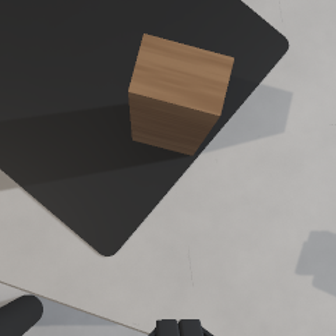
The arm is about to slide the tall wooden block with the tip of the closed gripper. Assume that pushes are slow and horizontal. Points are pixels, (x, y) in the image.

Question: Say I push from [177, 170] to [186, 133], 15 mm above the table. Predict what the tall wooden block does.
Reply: It slides, and turns counterclockwise by about 25° (seen from above).
